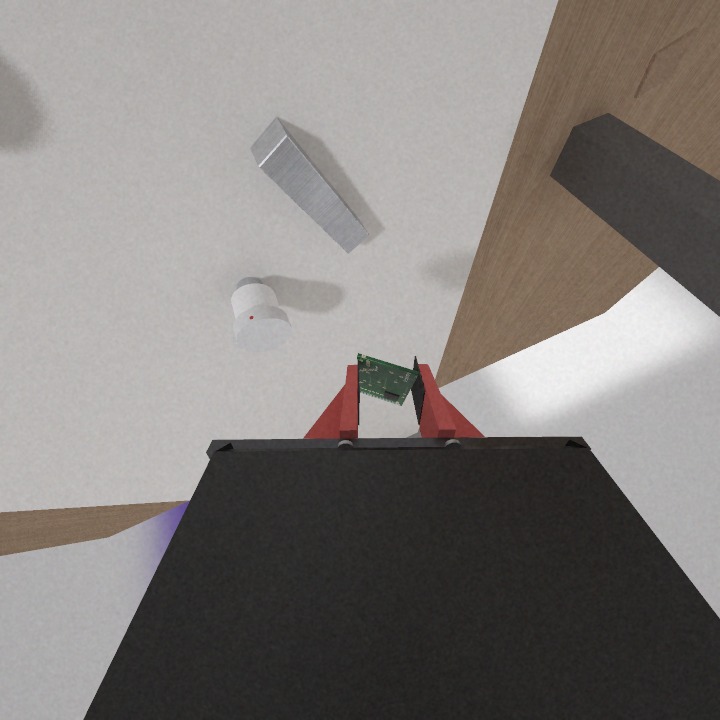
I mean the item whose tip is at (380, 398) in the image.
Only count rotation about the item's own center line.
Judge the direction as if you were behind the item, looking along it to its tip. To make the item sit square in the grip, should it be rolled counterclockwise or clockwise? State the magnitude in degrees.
19.1 degrees counterclockwise
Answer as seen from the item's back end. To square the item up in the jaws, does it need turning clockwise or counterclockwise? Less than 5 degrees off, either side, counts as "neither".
Counterclockwise
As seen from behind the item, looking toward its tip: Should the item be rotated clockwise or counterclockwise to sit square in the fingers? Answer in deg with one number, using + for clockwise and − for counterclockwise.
-19.1
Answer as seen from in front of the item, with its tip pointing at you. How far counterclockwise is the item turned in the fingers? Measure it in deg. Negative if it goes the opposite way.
19.1
